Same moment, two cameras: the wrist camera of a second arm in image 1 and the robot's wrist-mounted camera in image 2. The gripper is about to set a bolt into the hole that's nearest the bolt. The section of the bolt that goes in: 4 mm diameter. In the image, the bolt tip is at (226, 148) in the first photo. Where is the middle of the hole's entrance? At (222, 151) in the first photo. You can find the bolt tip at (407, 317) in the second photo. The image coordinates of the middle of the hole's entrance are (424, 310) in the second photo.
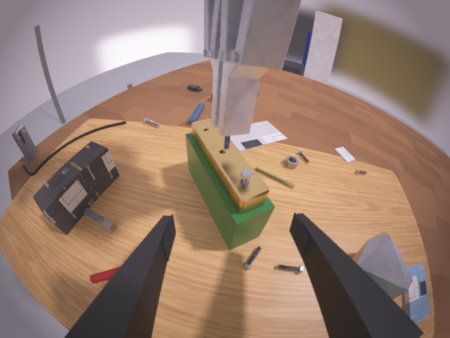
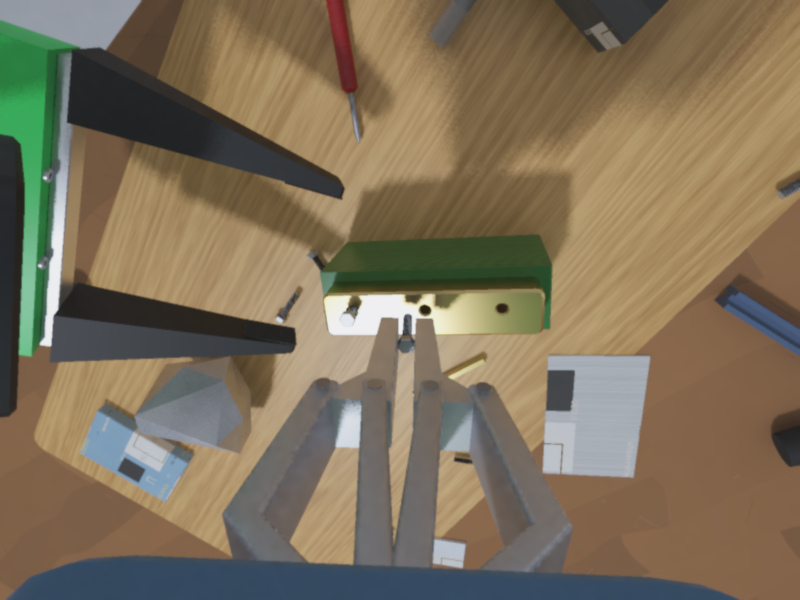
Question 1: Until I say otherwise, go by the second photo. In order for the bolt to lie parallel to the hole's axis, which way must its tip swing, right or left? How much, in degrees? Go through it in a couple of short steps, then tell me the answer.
Tip at (407, 317)
20 mm back along its center line: (406, 343)
If it were straight, that would be at (400, 339)
The difference has a component of 6.6 px right
At about 2.68 px/mm, that's 6.6 / 2.68 = 2.5 mm
Its back end leans asin(2.5 / 20) = 7° that way, so its tip points left
So: right, 7°
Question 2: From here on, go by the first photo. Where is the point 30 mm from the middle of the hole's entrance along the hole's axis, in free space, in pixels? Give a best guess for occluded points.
(224, 114)
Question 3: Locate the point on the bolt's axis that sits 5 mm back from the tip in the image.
(226, 141)
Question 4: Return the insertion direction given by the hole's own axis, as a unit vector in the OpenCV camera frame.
[-0.04, 0.71, 0.70]
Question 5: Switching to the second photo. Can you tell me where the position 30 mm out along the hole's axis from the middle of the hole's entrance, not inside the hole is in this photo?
(416, 344)
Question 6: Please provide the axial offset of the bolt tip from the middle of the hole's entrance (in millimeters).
7.4 mm
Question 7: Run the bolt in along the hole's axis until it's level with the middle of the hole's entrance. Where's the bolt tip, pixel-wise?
(410, 309)
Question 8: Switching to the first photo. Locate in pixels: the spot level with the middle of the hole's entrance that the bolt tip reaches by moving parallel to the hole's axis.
(225, 156)
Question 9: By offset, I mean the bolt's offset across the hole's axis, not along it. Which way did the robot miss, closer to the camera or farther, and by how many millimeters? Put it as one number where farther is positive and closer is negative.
-5.7 mm
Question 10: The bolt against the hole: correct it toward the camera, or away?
away
